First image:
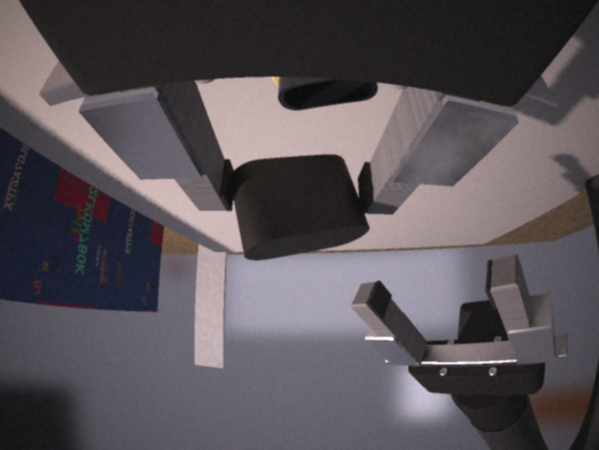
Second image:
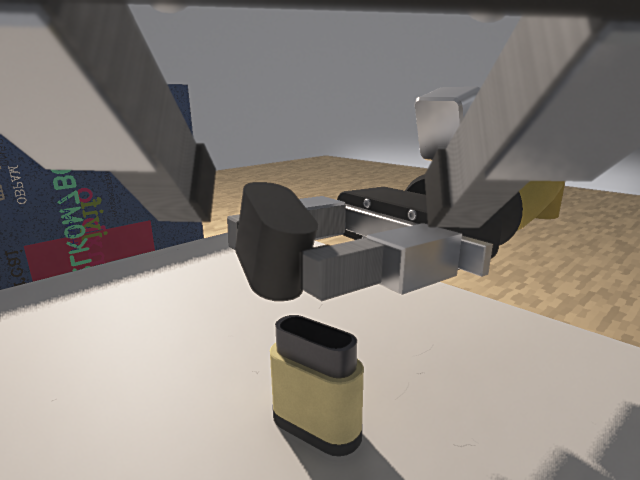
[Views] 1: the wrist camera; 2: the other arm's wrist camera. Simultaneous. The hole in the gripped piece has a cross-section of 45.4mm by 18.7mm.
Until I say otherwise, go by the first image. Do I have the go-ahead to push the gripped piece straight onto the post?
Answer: No. Tilt the gripped piece's rear end 15° left and 4° away from the camera, pivoting on its leading end. Roll it 31° counterclockwise, as seen from its rear end. Shift the gripped piece 17 mm right and 14 mm toward the camera. Then push it straight on.
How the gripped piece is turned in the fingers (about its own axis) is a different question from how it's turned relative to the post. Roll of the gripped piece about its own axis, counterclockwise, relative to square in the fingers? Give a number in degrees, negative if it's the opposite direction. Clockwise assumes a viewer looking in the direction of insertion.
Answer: -12
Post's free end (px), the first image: (327, 93)
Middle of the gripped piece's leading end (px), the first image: (289, 172)
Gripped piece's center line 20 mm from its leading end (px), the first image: (301, 214)
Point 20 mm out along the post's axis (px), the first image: (329, 130)
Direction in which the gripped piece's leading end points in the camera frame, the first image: [-0.25, -0.91, 0.34]
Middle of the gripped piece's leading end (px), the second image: (267, 268)
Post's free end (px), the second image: (314, 331)
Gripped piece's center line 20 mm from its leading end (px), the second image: (274, 230)
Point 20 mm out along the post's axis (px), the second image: (314, 293)
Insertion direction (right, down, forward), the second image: [0.01, 0.94, 0.33]
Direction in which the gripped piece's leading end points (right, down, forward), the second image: [-0.21, 0.86, 0.46]
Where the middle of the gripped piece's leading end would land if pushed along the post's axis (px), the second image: (270, 327)
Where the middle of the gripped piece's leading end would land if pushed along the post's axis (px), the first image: (290, 113)
